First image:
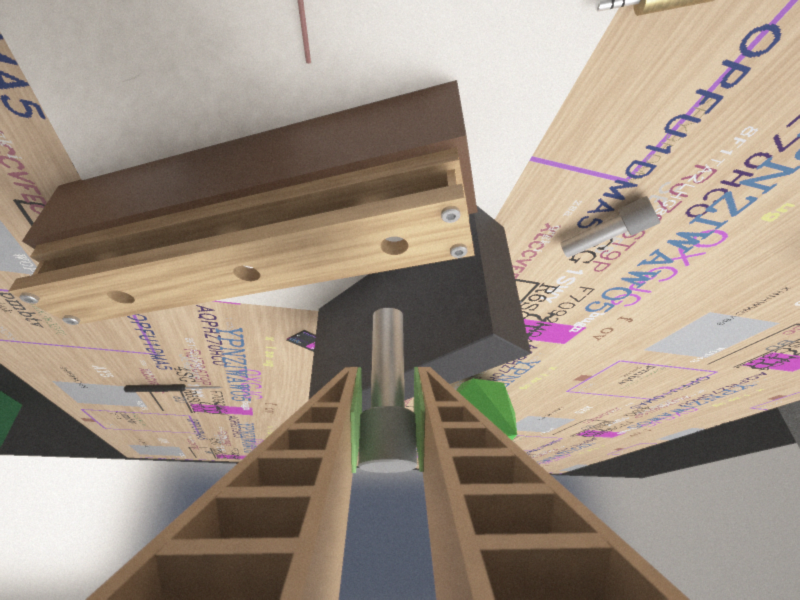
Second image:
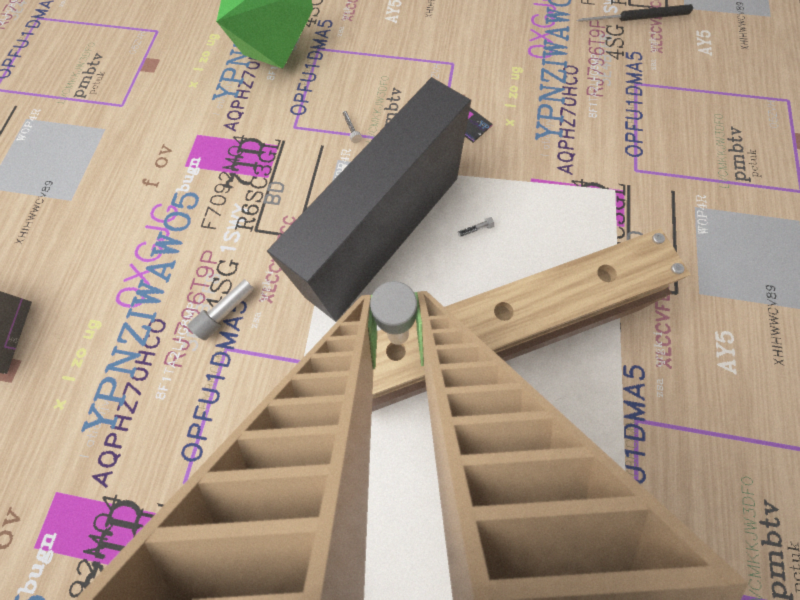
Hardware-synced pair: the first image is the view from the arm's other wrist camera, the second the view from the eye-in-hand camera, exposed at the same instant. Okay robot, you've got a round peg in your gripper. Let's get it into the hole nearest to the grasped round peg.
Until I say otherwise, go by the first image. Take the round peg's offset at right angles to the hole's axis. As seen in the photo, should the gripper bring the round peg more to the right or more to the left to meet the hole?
It should bring it more to the right.
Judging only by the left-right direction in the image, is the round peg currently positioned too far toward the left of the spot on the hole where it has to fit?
Yes
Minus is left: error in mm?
-2.4 mm
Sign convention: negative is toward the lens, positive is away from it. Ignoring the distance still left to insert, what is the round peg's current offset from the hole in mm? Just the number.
2.5
